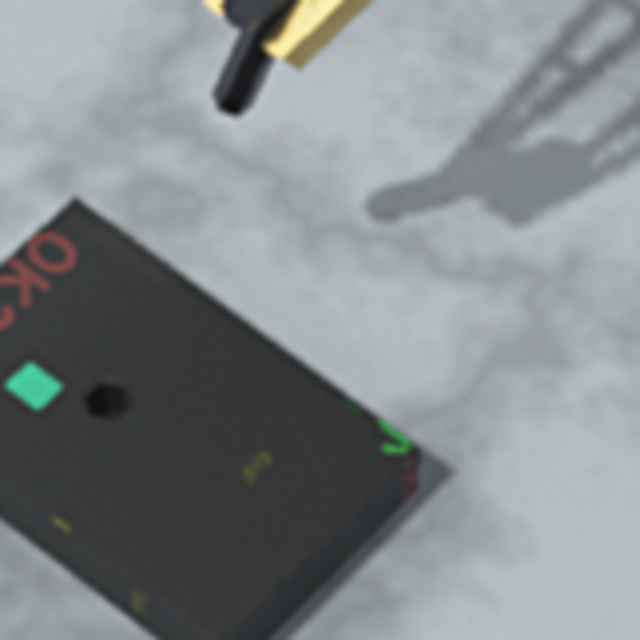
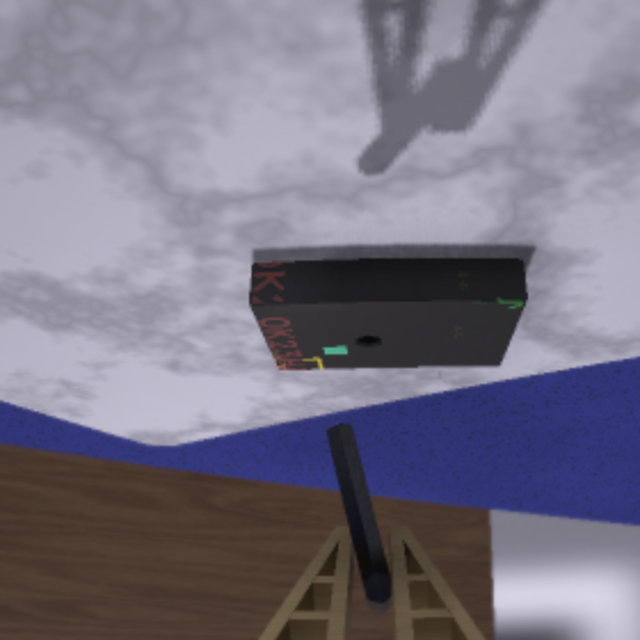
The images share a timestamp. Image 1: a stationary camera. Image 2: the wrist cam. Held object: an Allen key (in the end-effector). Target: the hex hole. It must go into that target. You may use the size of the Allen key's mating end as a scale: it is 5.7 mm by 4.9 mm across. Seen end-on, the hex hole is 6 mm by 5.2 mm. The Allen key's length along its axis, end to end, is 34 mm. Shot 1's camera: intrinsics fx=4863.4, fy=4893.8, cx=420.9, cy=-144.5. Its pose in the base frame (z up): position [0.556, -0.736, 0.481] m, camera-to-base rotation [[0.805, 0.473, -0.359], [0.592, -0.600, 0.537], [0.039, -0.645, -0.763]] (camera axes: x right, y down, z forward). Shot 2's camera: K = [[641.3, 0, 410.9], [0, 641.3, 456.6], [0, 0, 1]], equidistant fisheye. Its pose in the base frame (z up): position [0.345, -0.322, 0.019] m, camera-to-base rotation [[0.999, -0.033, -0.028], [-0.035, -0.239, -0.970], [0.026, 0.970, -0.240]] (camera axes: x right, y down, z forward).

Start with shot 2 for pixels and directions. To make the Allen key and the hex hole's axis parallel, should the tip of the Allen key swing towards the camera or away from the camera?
towards

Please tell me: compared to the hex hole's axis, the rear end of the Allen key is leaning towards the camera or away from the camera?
towards

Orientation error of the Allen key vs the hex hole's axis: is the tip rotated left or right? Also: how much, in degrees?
13° left

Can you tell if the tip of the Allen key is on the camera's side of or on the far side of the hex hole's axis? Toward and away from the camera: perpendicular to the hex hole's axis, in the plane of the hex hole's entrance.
camera's side

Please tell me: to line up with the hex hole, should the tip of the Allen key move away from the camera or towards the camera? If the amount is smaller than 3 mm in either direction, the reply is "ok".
away
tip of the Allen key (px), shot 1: [231, 101]
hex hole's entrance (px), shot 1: [108, 397]
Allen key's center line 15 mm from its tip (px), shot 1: [261, 37]
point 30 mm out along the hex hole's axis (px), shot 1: [105, 262]
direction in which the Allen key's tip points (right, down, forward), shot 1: [-0.28, 0.57, 0.77]
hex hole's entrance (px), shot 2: [368, 341]
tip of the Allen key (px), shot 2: [339, 429]
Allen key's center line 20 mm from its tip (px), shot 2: [364, 531]
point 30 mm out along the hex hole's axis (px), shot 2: [369, 462]
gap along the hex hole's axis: 3.05 cm
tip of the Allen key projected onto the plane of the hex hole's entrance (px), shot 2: [341, 284]
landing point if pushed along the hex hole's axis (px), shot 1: [229, 242]

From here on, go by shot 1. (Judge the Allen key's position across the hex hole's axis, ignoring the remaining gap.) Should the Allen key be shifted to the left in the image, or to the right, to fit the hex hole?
It should be shifted to the left.

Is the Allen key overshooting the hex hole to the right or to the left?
right

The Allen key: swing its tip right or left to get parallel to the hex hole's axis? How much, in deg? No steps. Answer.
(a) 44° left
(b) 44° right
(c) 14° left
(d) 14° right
d
